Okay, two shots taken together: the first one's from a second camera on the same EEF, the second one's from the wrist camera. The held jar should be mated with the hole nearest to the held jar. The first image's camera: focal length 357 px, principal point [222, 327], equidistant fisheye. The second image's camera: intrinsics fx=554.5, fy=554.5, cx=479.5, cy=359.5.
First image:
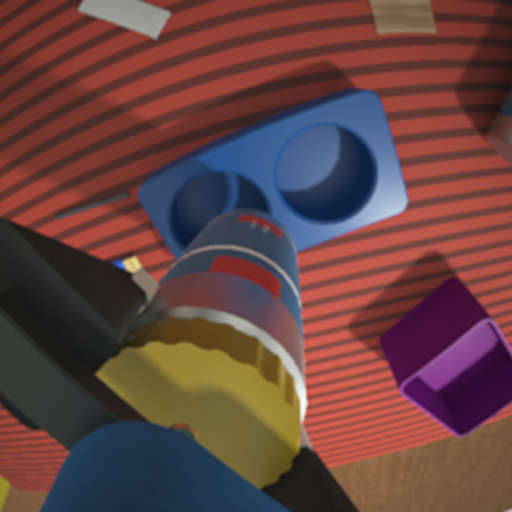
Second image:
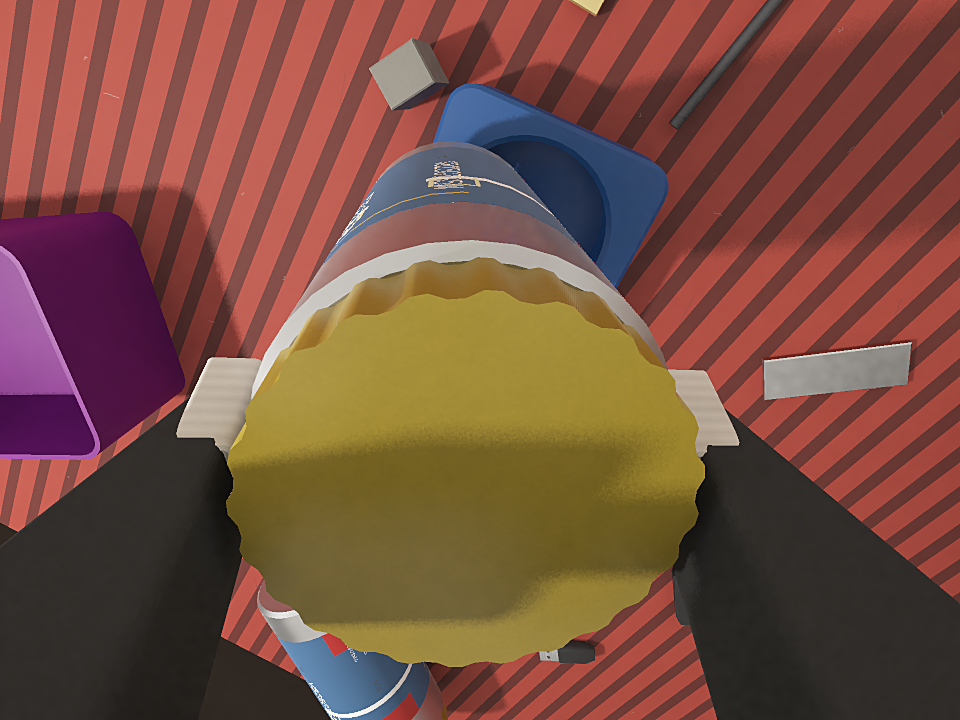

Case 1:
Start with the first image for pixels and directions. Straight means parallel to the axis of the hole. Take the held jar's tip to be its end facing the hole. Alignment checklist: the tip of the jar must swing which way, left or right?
left
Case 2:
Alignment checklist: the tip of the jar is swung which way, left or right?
right
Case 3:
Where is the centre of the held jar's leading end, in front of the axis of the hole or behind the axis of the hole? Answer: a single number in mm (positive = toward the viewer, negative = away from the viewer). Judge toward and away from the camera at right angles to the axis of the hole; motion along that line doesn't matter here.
-17.7
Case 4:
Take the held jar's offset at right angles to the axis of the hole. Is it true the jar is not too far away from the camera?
No
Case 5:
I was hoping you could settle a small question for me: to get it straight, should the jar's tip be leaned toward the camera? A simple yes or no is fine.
Yes
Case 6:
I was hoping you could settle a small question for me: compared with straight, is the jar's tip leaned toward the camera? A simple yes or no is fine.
No
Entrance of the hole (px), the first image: [219, 219]
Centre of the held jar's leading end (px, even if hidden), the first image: [246, 257]
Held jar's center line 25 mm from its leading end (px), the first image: [241, 272]
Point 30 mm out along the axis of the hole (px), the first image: [218, 239]
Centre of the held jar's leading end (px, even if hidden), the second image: [451, 233]
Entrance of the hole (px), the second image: [521, 229]
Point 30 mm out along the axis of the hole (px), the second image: [514, 248]
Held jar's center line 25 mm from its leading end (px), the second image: [452, 252]
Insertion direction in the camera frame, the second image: [0.15, -0.42, 0.89]
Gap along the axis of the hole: 19.5 mm
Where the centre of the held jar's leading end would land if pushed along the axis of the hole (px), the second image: [461, 222]
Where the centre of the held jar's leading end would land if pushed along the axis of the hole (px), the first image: [244, 244]
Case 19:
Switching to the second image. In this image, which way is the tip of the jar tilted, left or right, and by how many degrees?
Left, 12 degrees
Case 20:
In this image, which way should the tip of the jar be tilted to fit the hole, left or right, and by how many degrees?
Right, 12 degrees
